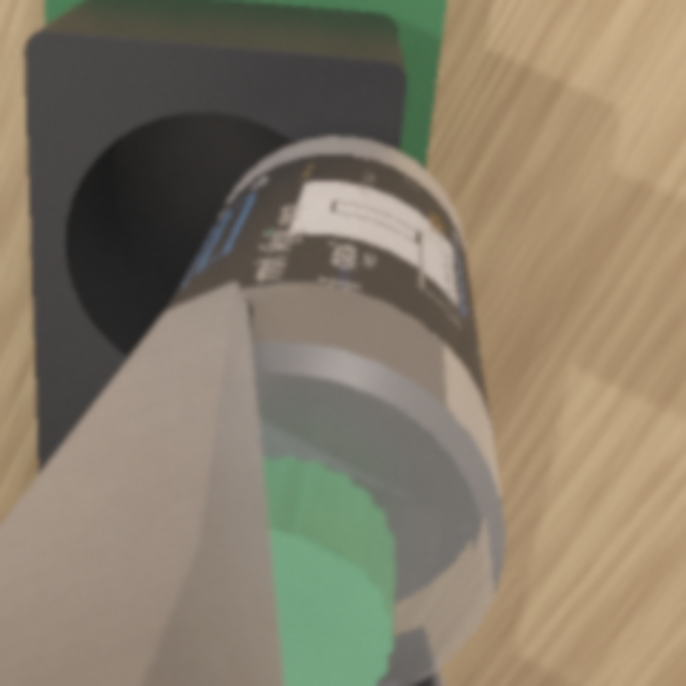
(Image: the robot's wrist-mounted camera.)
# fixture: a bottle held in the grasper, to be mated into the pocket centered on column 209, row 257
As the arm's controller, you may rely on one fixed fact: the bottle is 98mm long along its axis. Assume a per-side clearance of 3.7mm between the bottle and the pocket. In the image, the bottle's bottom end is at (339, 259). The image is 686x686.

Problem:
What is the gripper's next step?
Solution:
Tilt the bottle's back end 2.8° to the right, pivoting on its leading end. Move the bottle 20.7 mm to the left and 5.0 mm further from the camera. Then push it straight in.
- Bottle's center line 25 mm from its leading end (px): (329, 315)
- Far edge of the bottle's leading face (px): (317, 359)
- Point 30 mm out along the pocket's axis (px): (183, 332)
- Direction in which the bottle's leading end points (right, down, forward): [0.08, -0.41, 0.91]
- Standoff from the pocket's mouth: 2.4 mm
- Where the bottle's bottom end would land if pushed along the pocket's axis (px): (340, 253)
